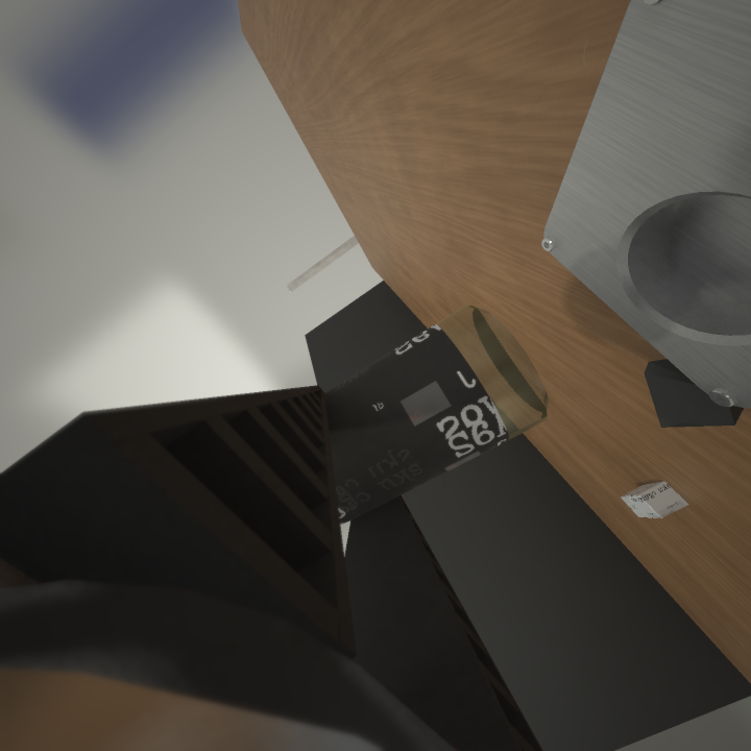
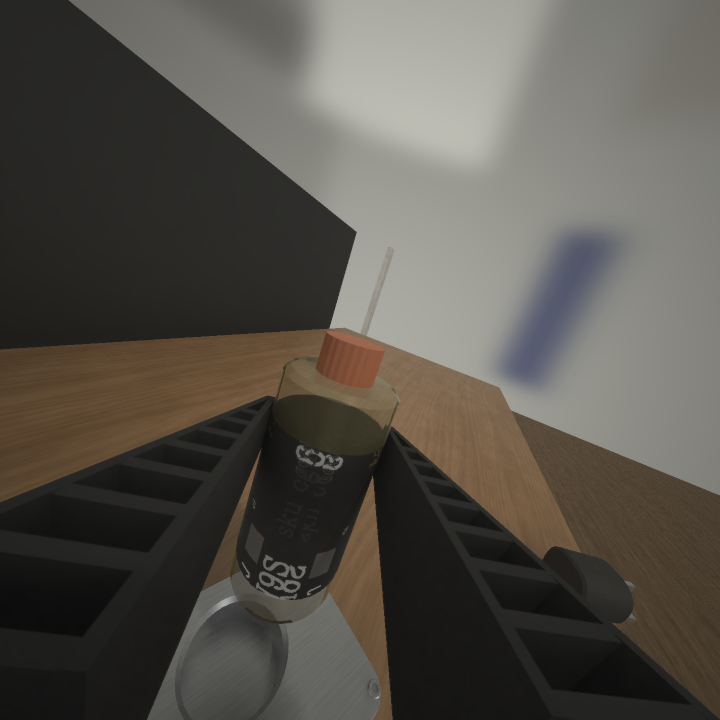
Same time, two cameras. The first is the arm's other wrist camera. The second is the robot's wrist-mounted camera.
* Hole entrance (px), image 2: (236, 652)
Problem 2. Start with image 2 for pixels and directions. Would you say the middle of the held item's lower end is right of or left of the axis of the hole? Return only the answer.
Right
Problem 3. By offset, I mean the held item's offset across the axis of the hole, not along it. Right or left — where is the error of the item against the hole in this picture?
Right
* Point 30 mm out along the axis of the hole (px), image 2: (249, 606)
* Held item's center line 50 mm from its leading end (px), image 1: (362, 440)
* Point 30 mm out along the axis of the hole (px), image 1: (592, 337)
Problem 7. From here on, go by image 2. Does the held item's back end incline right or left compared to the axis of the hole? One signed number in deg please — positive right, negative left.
0
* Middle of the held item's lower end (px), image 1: (506, 359)
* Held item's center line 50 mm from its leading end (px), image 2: (318, 456)
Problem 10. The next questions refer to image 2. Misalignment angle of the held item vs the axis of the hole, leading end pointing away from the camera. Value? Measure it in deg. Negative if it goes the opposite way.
-4
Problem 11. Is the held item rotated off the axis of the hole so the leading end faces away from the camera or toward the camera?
Toward
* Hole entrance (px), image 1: (694, 276)
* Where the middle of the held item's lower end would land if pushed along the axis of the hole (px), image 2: (256, 653)
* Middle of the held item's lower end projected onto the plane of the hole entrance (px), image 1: (686, 248)
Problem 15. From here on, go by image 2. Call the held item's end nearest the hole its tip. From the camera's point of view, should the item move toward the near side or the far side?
Toward the near side.
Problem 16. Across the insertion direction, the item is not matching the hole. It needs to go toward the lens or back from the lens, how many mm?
Toward the lens, 0.9 mm.
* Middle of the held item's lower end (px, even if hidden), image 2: (283, 567)
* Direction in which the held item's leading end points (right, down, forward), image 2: [-0.30, 0.93, 0.21]
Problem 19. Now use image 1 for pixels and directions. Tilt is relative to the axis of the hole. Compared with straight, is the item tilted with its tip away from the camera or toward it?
It's tilted with its tip toward the camera.
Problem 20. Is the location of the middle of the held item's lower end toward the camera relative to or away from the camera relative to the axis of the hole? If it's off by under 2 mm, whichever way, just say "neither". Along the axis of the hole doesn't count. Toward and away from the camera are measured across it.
Toward
